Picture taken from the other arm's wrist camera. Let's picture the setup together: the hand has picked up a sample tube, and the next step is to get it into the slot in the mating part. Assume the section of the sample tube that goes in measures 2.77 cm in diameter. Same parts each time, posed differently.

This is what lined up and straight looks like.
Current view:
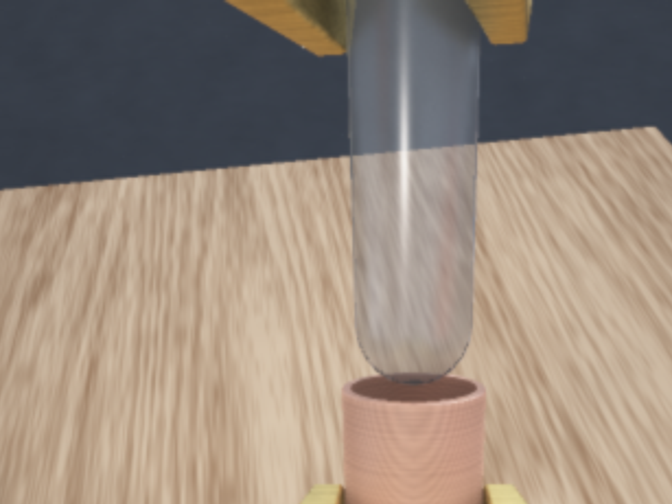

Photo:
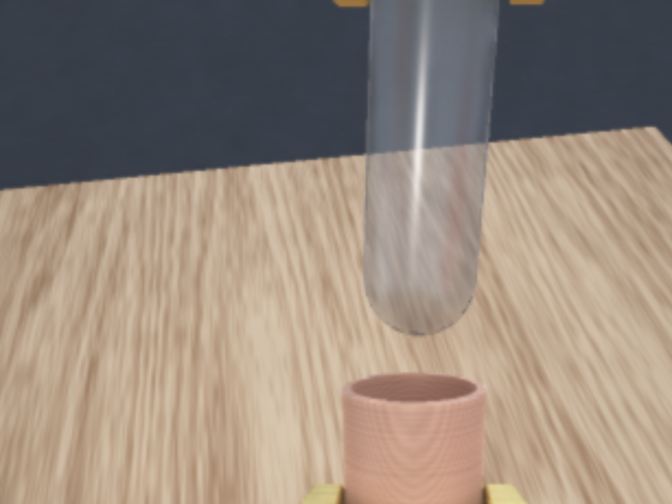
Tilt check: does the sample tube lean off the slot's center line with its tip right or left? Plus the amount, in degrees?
3° left
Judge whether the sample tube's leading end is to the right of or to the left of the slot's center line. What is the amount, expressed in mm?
0.8 mm right
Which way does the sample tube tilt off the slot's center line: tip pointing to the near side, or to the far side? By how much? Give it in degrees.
1° to the far side
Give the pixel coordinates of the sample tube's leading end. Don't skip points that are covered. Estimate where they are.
(416, 334)

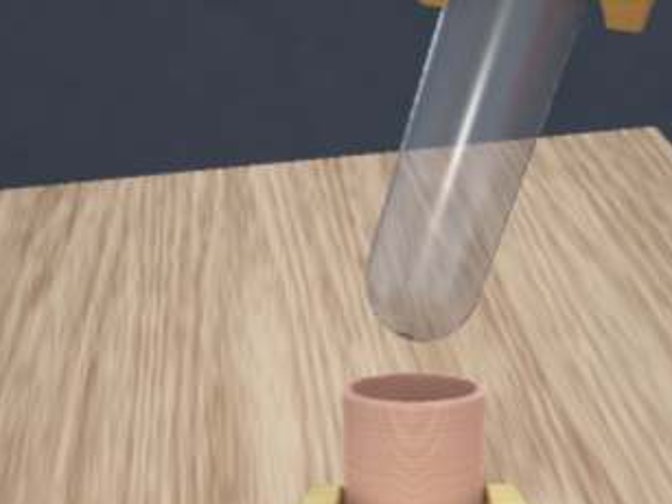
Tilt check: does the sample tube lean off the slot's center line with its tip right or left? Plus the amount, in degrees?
19° left
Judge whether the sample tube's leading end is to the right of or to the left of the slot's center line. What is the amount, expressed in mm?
2.1 mm left
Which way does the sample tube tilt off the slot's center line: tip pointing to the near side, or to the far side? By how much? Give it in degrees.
4° to the far side
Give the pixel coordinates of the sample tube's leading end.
(404, 336)

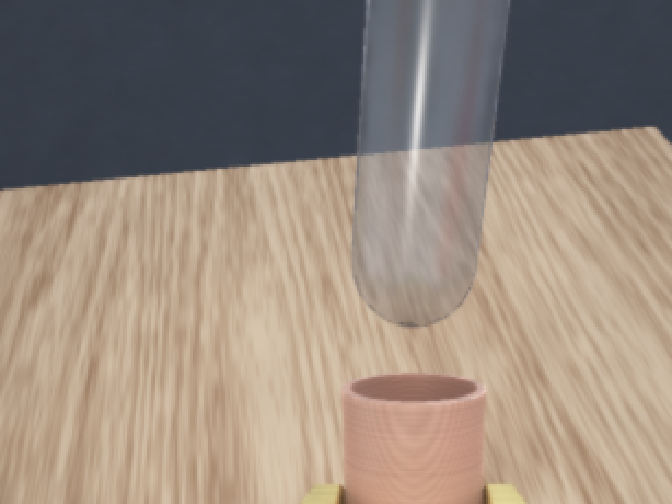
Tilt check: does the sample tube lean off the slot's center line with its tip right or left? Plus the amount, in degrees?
6° left
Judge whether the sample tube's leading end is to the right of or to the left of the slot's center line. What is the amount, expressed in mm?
1.3 mm left
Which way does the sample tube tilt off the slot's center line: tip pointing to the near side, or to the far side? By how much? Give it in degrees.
2° to the far side
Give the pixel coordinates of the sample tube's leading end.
(408, 325)

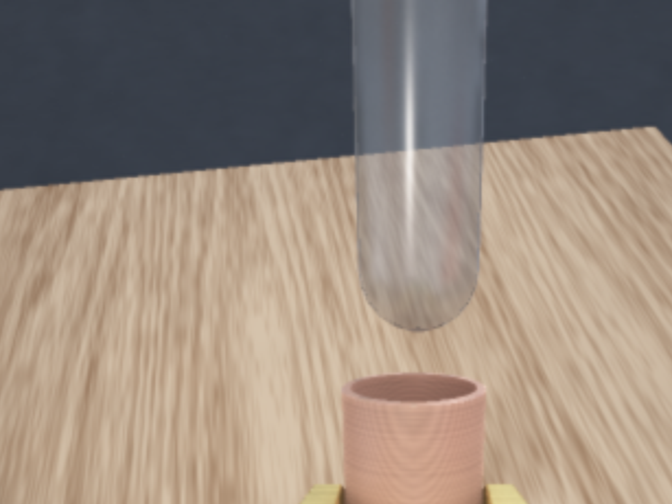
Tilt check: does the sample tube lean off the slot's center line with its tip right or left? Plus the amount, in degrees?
0°
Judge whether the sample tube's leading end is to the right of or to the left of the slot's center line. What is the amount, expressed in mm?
1.1 mm right
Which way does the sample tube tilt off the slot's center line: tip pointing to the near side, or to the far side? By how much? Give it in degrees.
0°
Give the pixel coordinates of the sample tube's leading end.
(418, 329)

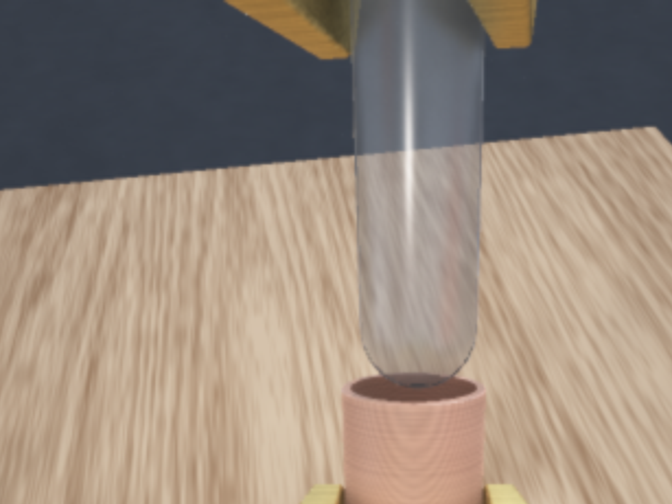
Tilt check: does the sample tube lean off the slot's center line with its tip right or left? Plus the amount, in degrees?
0°
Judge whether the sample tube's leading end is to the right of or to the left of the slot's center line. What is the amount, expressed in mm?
1.2 mm right
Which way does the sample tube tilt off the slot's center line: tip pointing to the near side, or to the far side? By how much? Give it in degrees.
0°
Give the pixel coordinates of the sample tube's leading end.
(418, 386)

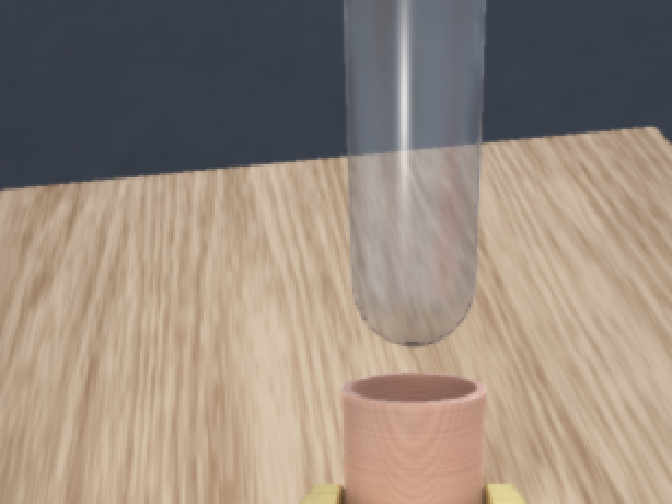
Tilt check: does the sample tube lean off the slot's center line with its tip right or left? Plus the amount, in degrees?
0°
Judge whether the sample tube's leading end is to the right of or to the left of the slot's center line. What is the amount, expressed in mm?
0.1 mm left
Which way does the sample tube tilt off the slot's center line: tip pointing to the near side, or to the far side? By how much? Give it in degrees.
2° to the far side
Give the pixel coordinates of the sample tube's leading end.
(413, 344)

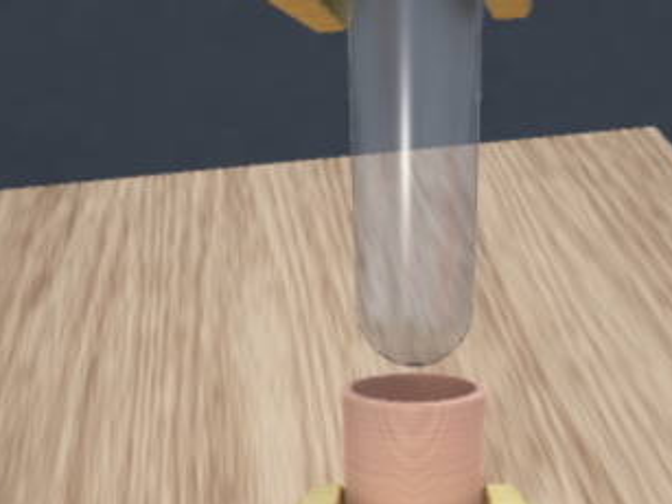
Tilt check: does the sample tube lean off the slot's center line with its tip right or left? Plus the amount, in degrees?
0°
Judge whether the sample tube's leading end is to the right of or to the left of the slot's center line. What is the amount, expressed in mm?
0.2 mm right
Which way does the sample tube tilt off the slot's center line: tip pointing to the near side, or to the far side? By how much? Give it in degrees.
0°
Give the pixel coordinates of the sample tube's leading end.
(414, 364)
